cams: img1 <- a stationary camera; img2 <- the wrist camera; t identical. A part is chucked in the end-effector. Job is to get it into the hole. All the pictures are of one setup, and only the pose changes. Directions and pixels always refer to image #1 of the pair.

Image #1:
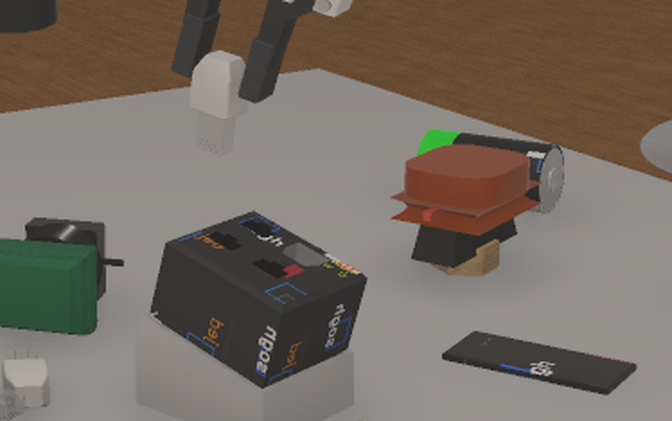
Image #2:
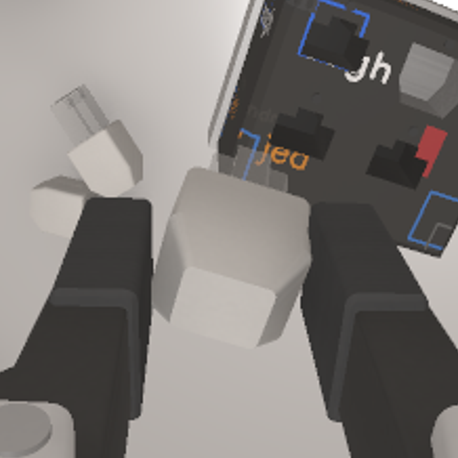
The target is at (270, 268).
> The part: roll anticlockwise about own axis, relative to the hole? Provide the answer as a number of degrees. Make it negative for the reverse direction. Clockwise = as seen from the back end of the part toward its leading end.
2

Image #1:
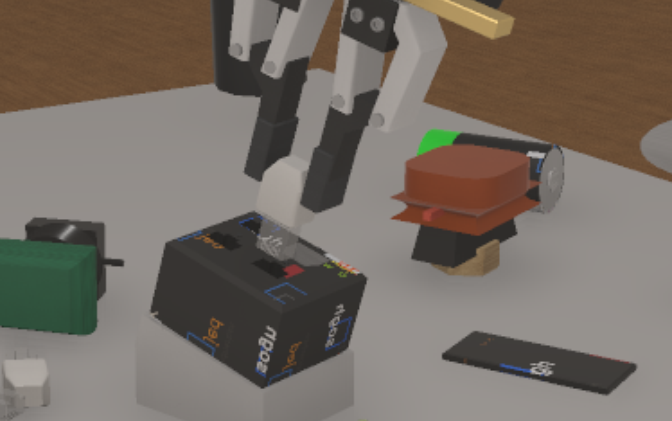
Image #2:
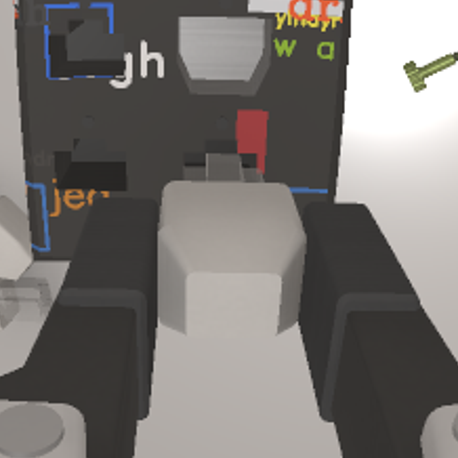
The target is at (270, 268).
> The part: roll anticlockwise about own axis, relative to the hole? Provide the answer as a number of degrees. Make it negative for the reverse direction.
0

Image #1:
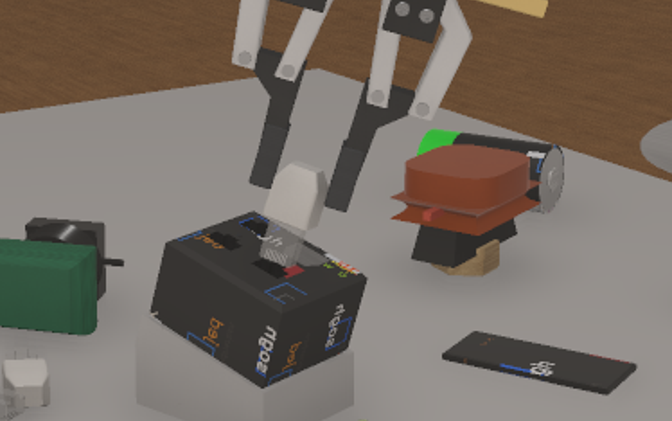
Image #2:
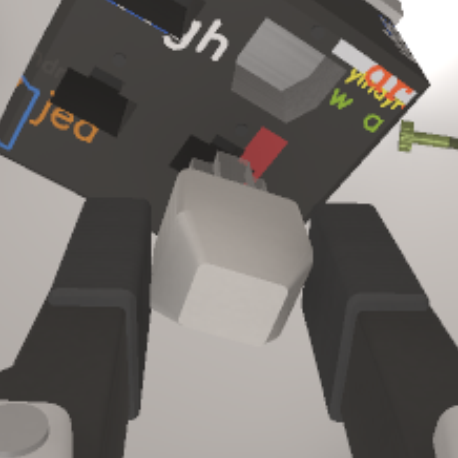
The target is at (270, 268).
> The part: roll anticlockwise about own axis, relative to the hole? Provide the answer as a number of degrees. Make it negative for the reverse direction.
14

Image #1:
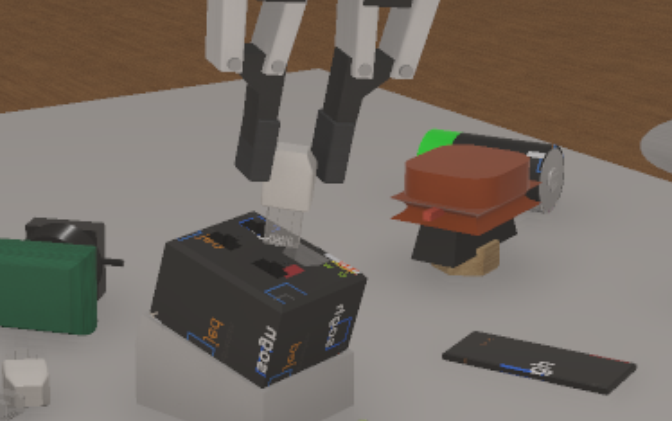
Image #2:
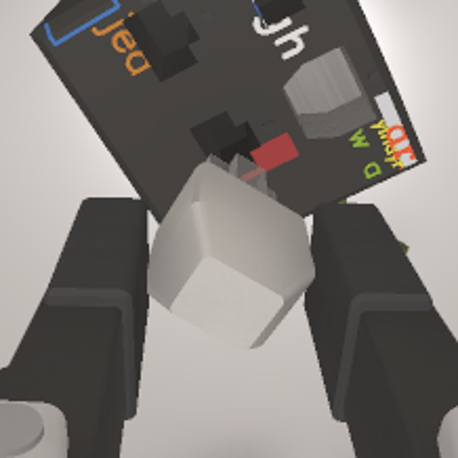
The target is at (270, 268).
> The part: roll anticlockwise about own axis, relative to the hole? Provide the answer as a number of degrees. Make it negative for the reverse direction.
31

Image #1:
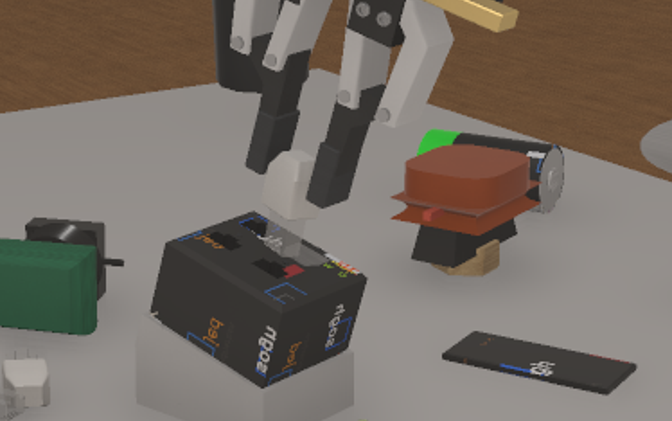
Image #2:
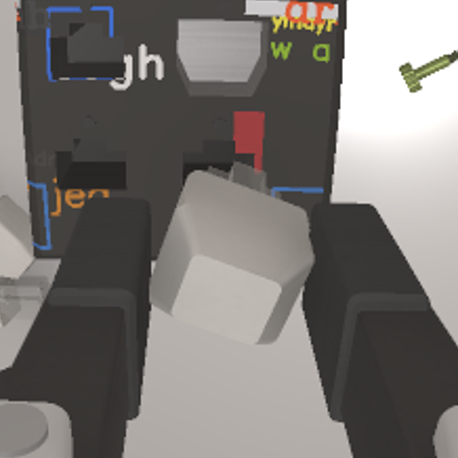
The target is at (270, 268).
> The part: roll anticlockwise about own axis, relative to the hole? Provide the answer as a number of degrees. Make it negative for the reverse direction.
-18

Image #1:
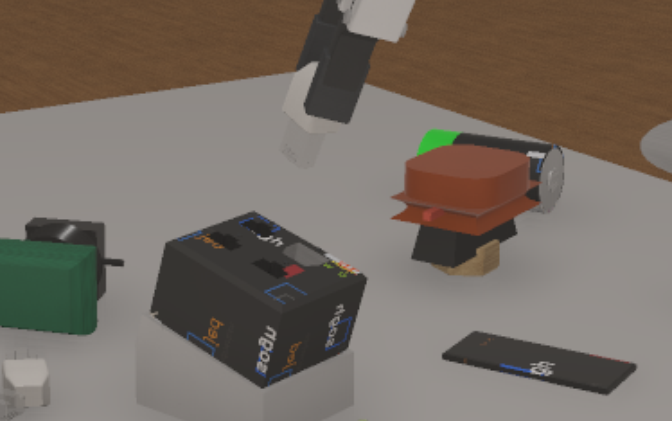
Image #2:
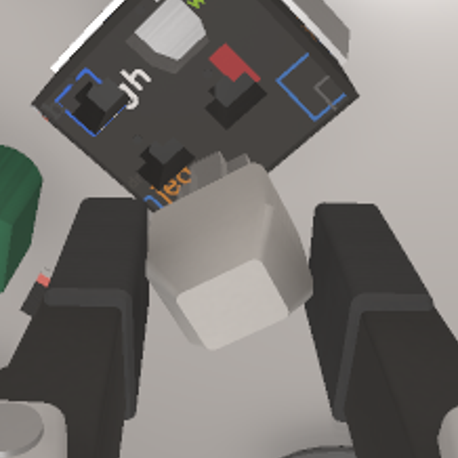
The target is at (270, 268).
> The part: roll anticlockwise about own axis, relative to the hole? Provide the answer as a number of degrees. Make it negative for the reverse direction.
-16
